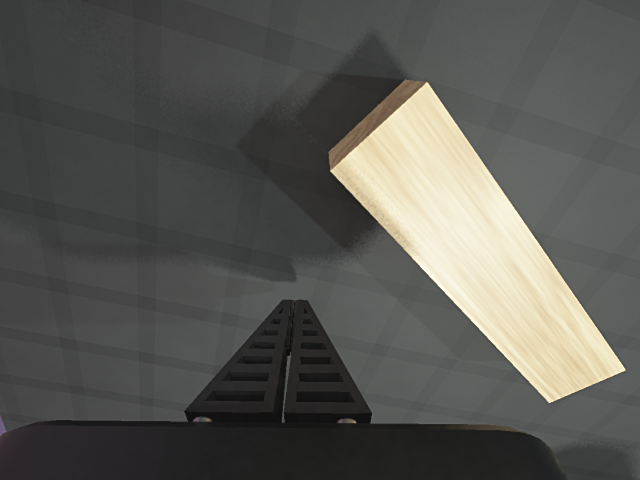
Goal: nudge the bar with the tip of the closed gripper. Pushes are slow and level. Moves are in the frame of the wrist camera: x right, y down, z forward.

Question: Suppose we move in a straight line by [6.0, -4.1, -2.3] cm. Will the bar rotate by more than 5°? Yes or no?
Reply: Yes

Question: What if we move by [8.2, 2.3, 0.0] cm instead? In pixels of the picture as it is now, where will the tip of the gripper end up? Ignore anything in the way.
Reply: [486, 357]

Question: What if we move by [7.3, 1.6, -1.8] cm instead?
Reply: [486, 354]

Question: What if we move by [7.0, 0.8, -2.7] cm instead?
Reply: [493, 343]
